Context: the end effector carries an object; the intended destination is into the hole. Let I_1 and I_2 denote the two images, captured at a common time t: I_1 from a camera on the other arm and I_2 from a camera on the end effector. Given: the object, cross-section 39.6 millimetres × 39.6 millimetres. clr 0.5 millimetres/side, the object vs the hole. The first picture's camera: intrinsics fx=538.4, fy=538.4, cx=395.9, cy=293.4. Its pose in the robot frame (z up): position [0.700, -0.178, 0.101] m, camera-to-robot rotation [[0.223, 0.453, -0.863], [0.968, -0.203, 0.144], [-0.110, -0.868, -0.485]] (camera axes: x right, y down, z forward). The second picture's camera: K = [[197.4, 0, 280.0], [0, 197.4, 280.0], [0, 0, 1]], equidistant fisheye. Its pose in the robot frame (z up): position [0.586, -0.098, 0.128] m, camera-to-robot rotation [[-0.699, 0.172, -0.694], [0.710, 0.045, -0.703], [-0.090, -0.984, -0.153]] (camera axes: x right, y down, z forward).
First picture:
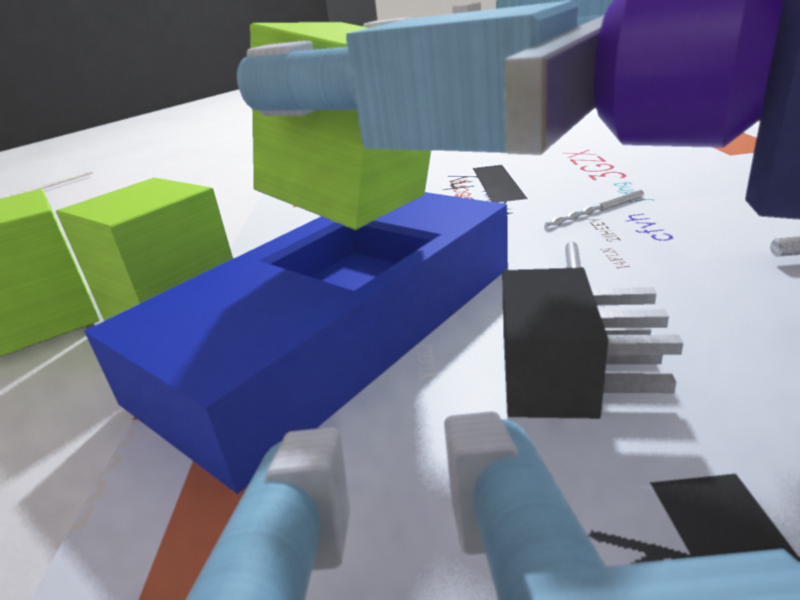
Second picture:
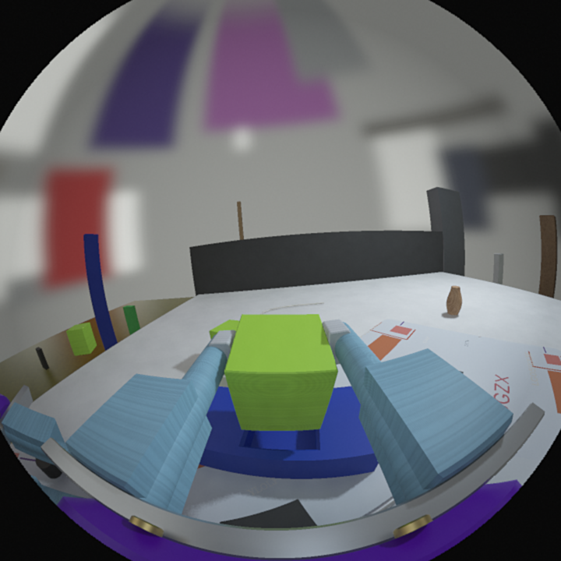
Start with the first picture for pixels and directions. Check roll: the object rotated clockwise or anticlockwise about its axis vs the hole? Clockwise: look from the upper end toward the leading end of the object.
Anticlockwise
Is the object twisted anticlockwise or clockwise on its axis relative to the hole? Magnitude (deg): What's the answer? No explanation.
Anticlockwise, 7 deg
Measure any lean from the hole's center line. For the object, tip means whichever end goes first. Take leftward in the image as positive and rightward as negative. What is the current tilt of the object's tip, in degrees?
13°
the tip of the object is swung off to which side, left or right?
left
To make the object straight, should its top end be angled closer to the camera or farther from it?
It should be angled farther from the camera.
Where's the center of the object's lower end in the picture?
x=342, y=193
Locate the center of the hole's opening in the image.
x=350, y=247
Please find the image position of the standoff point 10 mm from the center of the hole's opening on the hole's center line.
x=346, y=220
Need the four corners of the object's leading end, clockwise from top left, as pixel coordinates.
x=255, y=190, x=332, y=165, x=422, y=196, x=355, y=229
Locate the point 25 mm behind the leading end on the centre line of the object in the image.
x=347, y=115
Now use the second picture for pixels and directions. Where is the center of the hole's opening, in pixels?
x=282, y=422
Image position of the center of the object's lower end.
x=280, y=401
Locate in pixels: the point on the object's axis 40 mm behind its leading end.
x=280, y=350
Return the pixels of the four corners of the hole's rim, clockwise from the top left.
x=257, y=400, x=315, y=400, x=316, y=447, x=242, y=444
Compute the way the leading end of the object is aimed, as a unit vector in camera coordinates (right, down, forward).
[0.00, 0.93, 0.36]
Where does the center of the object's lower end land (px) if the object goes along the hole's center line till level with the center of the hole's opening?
x=283, y=421
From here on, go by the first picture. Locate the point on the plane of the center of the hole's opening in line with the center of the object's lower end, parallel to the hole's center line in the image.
x=351, y=246
